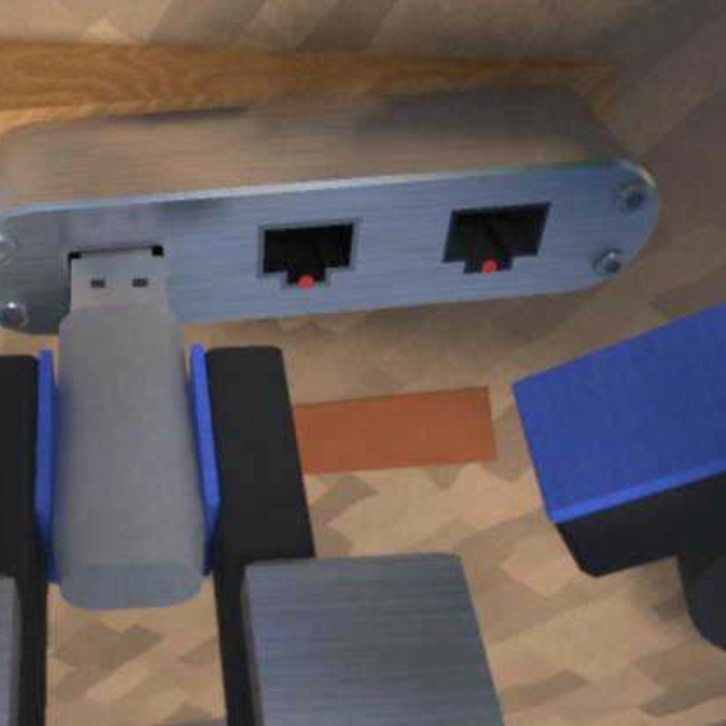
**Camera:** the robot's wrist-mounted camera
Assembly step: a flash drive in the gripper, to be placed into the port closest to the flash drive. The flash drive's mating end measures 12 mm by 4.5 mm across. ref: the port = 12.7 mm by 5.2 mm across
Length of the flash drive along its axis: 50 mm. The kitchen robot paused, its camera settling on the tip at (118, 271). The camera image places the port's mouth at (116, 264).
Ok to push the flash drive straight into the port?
No. Twist the flash drive 3 degrees counterclockwise, as seen from its rear end. Then slide it straight in.
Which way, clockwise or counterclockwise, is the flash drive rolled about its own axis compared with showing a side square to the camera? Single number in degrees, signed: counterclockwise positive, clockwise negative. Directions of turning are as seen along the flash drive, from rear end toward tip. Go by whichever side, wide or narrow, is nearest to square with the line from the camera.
0
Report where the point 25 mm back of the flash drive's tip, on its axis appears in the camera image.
(123, 401)
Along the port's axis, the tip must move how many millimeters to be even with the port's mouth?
1.8 mm
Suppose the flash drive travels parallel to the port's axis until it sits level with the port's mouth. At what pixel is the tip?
(117, 263)
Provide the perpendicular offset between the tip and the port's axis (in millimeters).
0.2
